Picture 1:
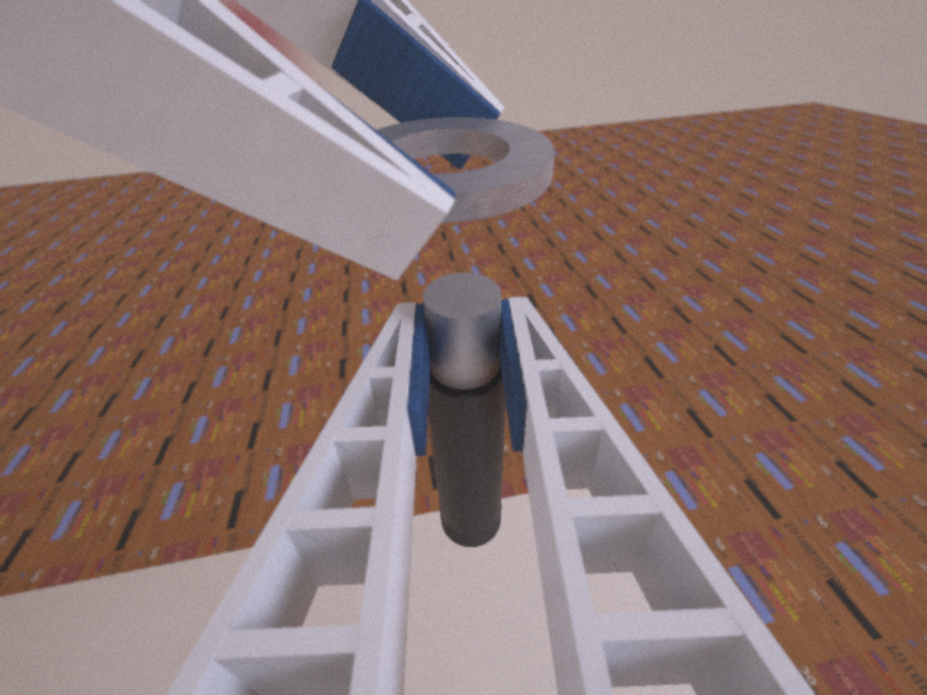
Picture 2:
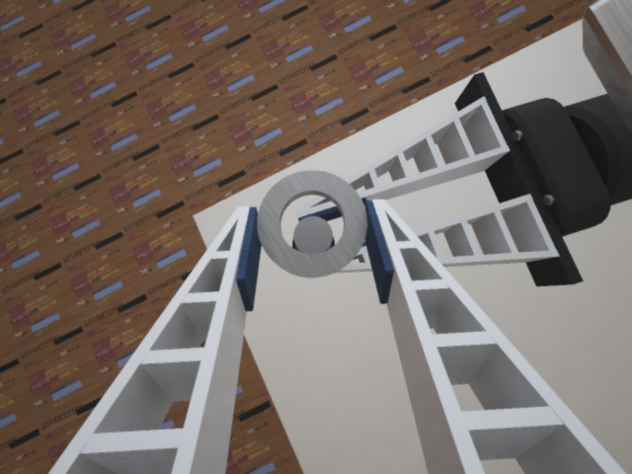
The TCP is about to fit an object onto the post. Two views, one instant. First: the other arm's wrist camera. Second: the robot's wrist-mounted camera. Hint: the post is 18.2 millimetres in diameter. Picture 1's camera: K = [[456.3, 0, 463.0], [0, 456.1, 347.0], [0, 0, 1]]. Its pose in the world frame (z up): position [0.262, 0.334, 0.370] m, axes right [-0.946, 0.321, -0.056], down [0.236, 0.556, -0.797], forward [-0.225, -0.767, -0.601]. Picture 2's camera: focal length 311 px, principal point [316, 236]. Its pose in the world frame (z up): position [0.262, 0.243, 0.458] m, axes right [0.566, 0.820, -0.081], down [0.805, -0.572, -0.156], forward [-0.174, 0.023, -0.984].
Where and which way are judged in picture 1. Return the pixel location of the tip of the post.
[462, 294]

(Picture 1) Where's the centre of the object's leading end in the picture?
[447, 175]

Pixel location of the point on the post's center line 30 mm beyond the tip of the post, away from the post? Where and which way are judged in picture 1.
[457, 163]

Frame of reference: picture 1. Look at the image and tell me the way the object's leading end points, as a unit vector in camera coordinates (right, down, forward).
[0.03, 0.74, 0.67]

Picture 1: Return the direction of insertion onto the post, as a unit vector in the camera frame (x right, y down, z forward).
[0.03, 0.74, 0.67]

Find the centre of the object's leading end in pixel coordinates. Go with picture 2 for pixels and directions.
[312, 224]

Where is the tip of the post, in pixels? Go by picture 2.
[313, 235]

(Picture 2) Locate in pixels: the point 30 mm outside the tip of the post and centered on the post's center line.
[312, 218]

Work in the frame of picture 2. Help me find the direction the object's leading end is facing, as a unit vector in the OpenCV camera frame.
[0.00, 0.20, 0.98]

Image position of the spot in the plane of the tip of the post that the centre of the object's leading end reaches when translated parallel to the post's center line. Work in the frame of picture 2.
[313, 239]

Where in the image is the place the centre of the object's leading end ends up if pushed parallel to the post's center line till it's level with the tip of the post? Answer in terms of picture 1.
[454, 292]

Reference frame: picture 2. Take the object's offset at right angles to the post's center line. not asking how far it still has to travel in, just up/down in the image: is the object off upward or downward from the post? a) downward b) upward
a
